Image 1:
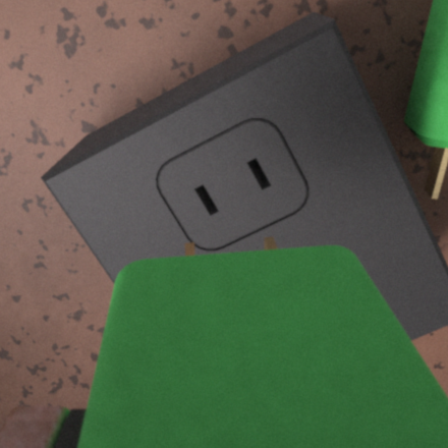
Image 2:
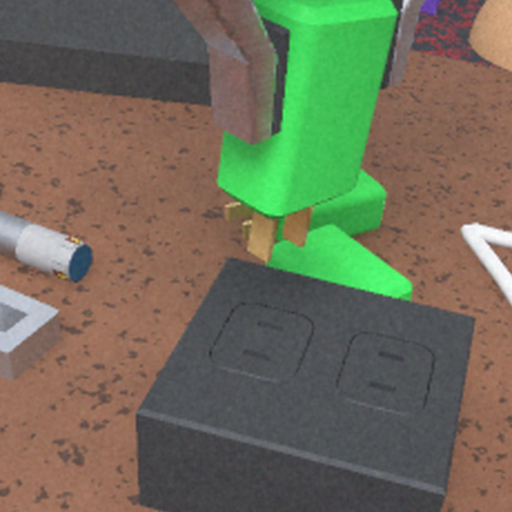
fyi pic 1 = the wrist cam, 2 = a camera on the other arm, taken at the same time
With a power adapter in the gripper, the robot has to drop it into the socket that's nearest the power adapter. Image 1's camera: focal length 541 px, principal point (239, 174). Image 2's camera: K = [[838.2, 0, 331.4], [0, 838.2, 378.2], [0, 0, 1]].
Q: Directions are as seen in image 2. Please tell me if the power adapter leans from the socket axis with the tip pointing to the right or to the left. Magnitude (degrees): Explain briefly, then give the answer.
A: Tip at (276, 249)
50 mm back along its center line: (316, 39)
If it were straight, that would be at (297, 43)
The difference has a component of 18.5 px to the right
At about 4.92 px/mm, that's 18.5 / 4.92 = 3.8 mm
Its tail end leans asin(3.8 / 50) = 4° that way, so its tip points to the left
Answer: 4° left

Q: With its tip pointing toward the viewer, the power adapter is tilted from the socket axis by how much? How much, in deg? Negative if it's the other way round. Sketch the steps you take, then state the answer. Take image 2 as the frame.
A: If it were straight, the power adapter would be seen about 56° from end-on
It's seen about 61° from end-on
Its tail end leans 61 - 56 = 5° away from the viewer, so its tip points toward the viewer
Answer: 5

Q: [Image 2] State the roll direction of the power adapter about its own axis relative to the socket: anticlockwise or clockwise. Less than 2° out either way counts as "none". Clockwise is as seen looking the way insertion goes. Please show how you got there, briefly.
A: Across its tip, its midline runs from (266, 243) to (286, 255)
Matched to the socket, that would run from (264, 245) to (288, 253)
So it's rolled about 26° clockwise
Answer: clockwise
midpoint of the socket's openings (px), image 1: (232, 187)
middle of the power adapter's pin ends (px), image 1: (229, 256)
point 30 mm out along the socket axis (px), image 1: (227, 252)
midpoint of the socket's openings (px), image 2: (263, 340)
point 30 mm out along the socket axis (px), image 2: (272, 246)
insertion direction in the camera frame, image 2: [-0.13, 0.73, 0.67]
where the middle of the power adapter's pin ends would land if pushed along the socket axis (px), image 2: (267, 341)
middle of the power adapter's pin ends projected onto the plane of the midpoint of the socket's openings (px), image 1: (234, 191)

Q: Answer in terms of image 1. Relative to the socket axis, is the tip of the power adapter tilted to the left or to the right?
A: left

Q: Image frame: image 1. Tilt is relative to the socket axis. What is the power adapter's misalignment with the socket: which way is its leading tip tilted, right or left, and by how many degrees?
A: Left, 7 degrees

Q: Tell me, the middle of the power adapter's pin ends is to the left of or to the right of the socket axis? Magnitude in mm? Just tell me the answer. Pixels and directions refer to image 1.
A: 0.4 mm right
